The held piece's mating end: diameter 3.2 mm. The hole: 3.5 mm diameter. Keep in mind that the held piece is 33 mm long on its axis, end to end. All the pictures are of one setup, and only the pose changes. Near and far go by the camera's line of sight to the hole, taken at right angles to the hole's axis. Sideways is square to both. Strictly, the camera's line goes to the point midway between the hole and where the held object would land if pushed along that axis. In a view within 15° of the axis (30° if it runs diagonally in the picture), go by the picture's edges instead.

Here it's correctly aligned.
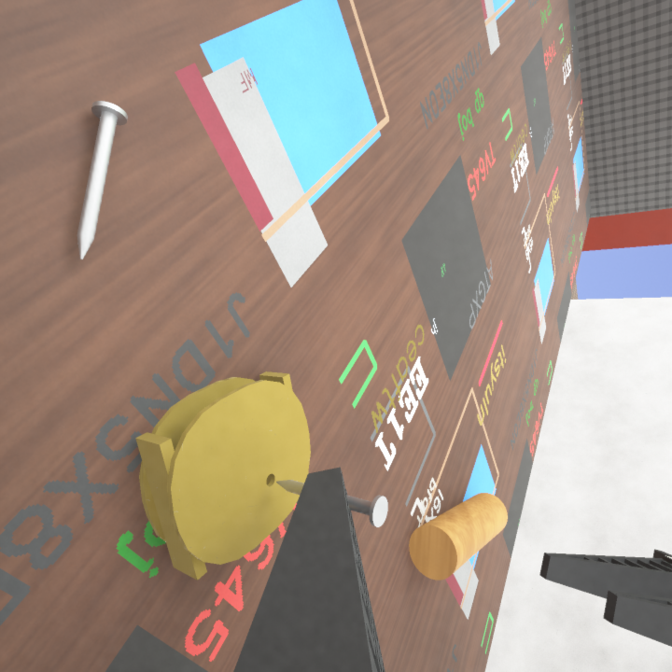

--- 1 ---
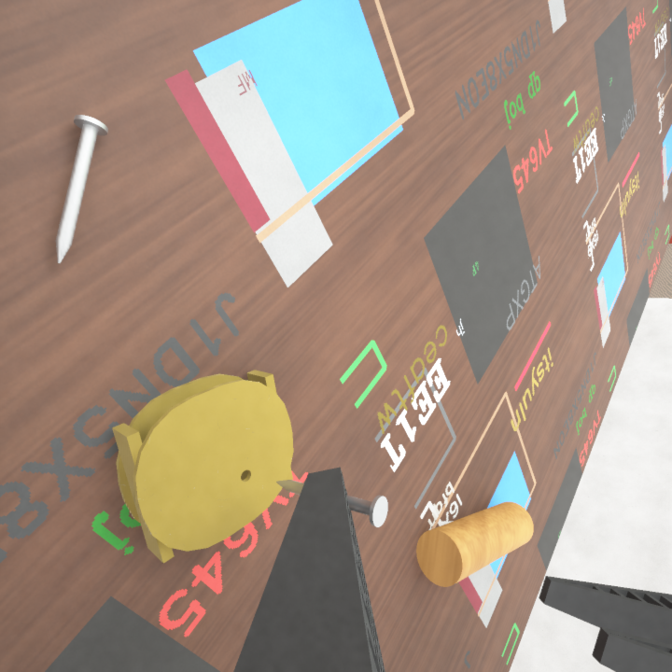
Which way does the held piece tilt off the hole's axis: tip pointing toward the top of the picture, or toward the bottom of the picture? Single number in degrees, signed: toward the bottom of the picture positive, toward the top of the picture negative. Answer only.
8

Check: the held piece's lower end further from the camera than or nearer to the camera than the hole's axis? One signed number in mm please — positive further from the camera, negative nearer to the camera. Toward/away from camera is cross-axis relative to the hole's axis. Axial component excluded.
1.5

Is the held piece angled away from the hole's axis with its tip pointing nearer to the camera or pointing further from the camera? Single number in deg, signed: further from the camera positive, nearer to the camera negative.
-5
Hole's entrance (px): (246, 475)
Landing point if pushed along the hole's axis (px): (253, 470)
